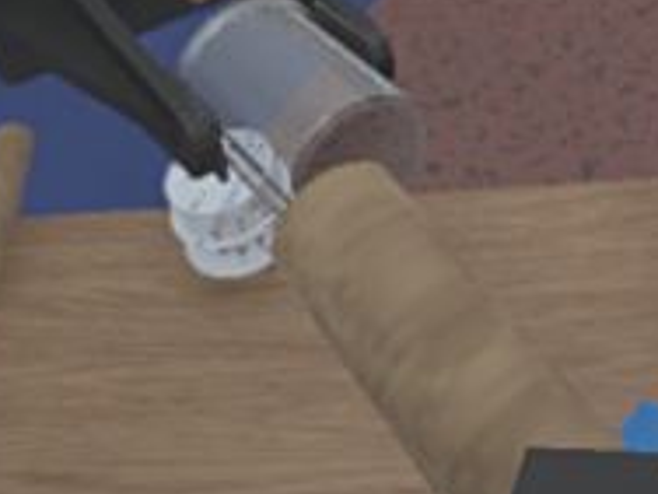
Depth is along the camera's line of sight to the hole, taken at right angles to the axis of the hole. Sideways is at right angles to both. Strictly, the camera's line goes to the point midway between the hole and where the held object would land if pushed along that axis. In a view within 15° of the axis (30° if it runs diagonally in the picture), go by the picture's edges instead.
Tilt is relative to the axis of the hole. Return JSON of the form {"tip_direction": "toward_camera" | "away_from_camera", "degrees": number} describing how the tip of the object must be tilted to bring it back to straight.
{"tip_direction": "away_from_camera", "degrees": 10}

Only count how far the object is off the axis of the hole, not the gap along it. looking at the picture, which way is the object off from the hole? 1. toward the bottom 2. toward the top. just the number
1

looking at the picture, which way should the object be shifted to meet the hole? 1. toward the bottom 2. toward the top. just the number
2

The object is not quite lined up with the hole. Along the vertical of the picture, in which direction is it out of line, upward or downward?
Downward

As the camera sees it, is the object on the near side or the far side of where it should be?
the near side

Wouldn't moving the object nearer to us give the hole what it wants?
No

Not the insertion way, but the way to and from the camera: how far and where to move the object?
4.1 mm farther from the camera

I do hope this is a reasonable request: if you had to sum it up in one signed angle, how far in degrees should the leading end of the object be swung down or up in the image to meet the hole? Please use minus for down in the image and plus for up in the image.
-6°
